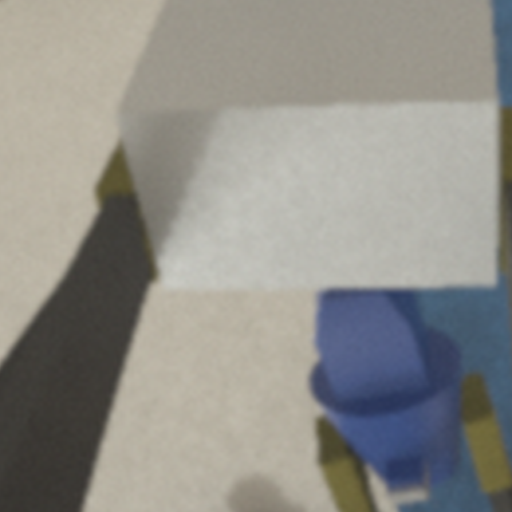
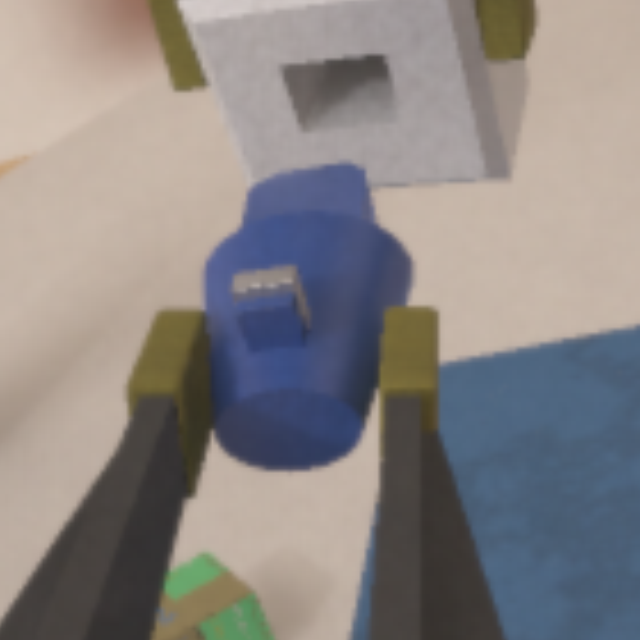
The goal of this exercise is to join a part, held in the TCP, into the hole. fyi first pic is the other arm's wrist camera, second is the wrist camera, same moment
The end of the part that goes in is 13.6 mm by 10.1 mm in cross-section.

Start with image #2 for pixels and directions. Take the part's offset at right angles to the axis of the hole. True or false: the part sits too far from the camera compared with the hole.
True
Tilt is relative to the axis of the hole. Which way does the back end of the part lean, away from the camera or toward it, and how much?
Toward the camera, 7 degrees.
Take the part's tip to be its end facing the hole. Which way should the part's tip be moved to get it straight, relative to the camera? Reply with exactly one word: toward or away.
toward
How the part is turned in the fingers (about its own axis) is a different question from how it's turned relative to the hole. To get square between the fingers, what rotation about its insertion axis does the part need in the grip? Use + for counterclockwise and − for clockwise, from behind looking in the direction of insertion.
-9°
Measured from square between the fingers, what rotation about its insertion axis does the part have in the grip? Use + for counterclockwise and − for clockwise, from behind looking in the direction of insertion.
9°
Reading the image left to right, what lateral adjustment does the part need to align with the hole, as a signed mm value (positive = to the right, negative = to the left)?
-2 mm
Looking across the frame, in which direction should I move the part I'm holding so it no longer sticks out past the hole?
To the left.
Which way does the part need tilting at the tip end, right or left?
Right
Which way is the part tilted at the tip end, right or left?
Left
